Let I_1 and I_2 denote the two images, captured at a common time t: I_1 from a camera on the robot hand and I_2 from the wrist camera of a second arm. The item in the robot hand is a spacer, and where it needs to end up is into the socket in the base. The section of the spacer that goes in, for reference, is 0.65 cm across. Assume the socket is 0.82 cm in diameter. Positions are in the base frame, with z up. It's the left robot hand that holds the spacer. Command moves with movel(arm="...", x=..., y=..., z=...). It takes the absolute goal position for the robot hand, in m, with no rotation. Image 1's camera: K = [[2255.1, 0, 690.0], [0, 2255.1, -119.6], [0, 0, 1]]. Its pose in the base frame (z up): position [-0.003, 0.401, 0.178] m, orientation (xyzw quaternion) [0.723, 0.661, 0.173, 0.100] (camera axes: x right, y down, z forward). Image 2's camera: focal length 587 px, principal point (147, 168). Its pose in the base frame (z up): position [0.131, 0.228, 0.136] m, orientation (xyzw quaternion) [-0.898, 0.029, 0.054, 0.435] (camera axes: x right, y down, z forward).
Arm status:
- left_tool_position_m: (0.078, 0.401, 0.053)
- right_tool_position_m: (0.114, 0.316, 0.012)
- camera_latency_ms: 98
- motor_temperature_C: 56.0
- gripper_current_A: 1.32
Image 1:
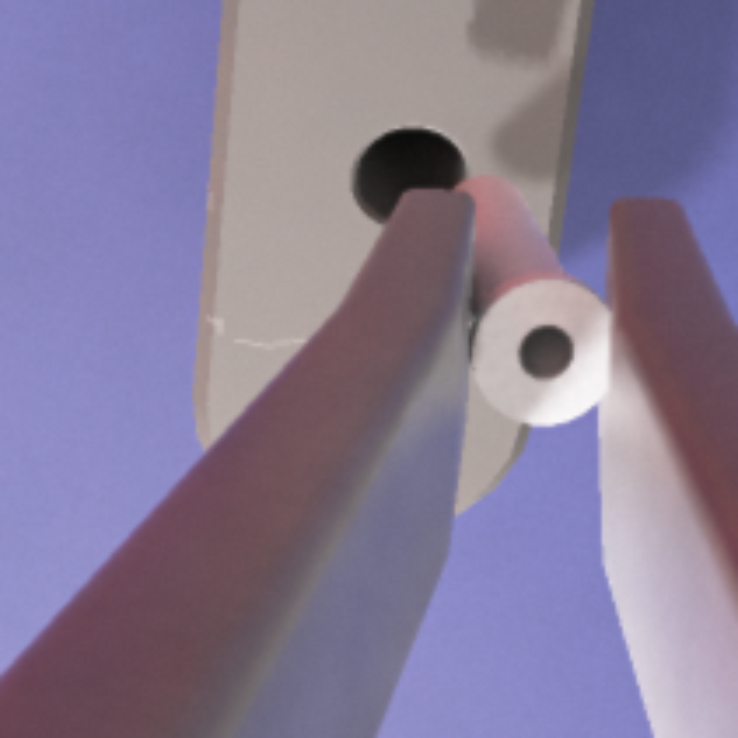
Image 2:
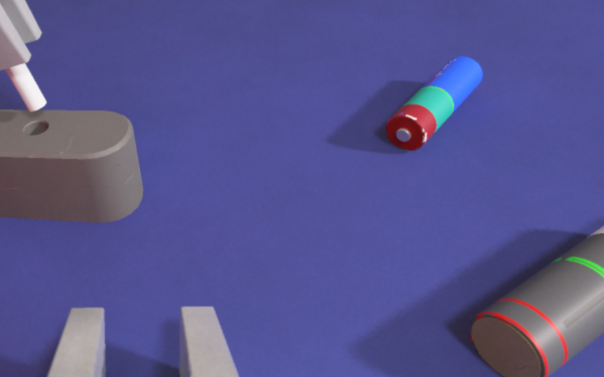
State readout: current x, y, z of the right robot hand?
(0.114, 0.316, 0.012)
